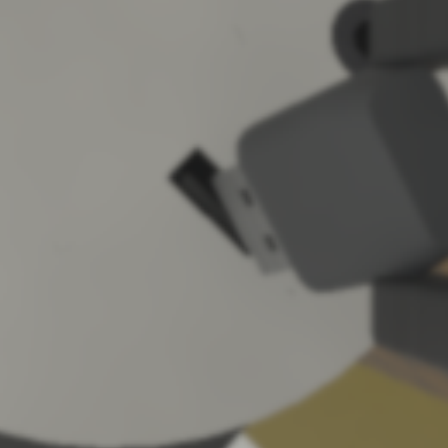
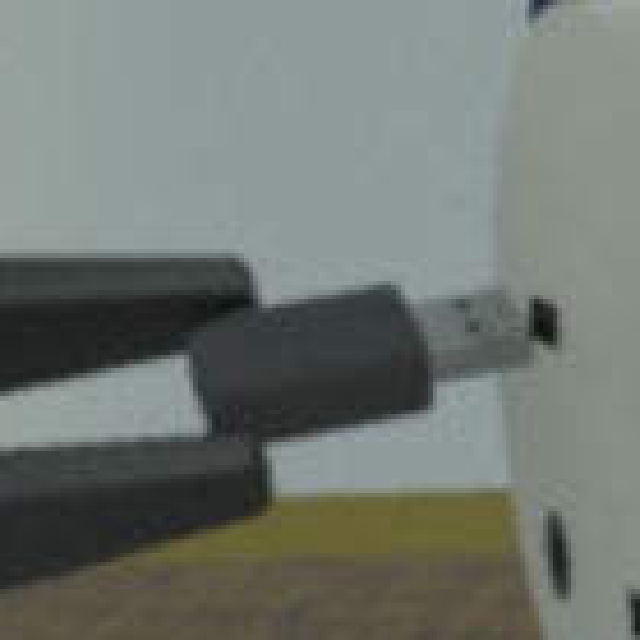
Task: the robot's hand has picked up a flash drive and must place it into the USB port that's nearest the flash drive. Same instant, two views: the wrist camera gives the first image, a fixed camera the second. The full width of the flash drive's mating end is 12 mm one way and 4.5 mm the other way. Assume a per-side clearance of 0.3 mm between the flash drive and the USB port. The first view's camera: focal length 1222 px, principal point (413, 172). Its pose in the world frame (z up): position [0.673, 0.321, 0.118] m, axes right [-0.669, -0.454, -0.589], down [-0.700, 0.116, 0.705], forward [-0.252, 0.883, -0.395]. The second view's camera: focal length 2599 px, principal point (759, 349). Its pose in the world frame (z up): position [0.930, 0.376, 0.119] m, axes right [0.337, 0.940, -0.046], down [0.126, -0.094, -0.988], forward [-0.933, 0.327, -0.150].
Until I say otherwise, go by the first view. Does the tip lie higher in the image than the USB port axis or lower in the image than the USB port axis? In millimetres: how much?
Lower, 3 mm
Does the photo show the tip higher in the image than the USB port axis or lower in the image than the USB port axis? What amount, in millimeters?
Lower, 3 mm
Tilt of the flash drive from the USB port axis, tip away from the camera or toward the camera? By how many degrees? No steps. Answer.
Toward, 6°
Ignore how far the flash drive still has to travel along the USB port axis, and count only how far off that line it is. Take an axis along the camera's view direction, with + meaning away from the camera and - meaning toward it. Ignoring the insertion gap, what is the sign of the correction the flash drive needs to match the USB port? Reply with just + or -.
-
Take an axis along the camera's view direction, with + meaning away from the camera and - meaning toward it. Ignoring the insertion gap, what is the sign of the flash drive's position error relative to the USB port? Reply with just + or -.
+
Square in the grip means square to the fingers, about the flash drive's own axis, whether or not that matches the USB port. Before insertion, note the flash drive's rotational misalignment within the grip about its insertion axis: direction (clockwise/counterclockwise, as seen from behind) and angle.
Counterclockwise, 26°
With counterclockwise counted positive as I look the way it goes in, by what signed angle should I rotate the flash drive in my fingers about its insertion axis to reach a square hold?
-26°
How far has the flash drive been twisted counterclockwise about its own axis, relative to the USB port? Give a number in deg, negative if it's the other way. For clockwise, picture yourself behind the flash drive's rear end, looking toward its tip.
-19
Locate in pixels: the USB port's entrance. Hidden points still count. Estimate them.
(223, 202)
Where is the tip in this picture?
(252, 218)
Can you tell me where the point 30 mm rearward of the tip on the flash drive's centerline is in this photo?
(398, 169)
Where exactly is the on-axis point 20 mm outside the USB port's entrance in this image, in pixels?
(290, 182)
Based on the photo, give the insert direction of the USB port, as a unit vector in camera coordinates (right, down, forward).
[-0.45, 0.12, 0.88]
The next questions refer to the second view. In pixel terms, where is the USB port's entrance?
(544, 322)
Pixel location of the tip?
(518, 324)
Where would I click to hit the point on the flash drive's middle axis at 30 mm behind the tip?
(253, 377)
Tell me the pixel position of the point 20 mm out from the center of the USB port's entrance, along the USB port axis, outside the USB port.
(366, 339)
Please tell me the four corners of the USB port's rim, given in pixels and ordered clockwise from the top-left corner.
(528, 293), (558, 305), (560, 352), (531, 338)
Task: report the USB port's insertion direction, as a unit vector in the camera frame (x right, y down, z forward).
[0.94, -0.09, 0.33]
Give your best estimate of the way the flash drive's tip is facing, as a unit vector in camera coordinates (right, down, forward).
[0.94, -0.20, 0.28]
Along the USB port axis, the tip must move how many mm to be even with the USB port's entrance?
2 mm
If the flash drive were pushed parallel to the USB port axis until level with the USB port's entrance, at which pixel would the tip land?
(537, 322)
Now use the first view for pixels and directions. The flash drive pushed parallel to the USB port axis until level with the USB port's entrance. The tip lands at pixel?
(246, 220)
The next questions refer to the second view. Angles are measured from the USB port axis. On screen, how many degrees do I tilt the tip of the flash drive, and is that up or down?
6°, down
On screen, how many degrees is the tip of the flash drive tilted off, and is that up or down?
6°, up
